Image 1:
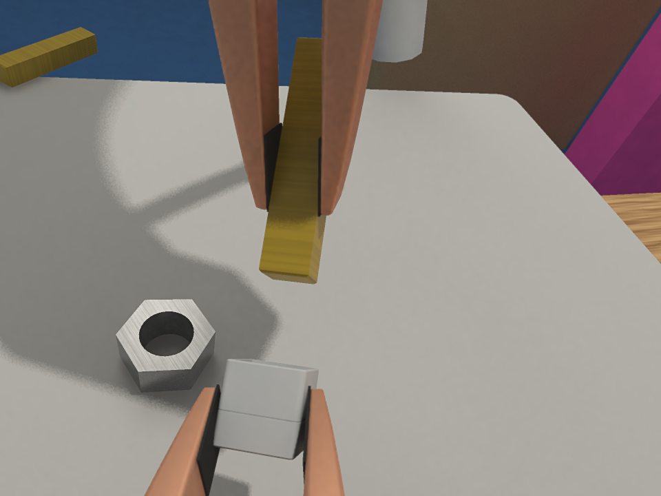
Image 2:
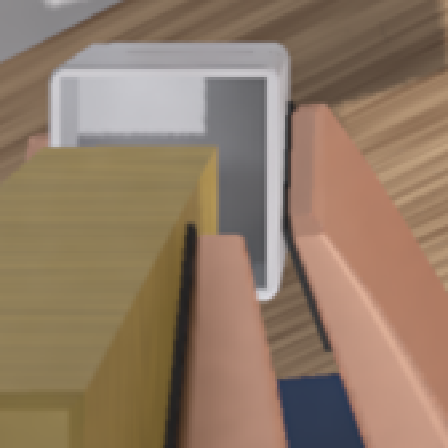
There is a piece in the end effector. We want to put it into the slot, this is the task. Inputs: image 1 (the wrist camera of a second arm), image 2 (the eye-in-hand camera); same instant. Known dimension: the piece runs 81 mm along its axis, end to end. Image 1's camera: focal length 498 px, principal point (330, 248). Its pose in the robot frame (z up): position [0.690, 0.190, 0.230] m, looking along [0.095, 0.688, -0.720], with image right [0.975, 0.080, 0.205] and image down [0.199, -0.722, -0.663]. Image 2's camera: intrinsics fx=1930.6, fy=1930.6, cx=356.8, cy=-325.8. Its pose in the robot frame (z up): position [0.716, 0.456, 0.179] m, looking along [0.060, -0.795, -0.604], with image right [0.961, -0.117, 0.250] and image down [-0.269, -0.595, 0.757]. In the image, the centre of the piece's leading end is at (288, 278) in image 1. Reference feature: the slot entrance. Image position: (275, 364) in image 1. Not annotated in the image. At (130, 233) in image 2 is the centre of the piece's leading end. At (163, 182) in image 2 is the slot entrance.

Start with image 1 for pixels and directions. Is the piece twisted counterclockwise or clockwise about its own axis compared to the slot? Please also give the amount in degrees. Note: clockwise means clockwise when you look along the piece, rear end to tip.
0°
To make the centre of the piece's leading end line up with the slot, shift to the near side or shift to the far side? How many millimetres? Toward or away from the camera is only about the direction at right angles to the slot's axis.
0.0 mm
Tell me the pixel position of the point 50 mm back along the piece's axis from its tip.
(310, 132)
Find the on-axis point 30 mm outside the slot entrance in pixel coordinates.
(290, 268)
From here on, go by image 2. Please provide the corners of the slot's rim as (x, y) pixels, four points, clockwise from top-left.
(60, 77), (267, 76), (267, 289), (58, 289)
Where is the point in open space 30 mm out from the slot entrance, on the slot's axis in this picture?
(126, 240)
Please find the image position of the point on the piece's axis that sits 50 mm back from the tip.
(32, 386)
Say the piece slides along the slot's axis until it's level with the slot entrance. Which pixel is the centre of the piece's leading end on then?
(163, 182)
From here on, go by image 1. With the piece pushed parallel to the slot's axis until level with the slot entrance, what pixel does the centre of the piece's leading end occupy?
(275, 364)
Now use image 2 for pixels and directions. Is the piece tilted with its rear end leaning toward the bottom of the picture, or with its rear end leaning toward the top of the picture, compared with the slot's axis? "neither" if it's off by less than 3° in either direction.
neither
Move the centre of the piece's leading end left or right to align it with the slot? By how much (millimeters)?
0.0 mm
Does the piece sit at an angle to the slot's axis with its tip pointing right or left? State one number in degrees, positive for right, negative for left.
0
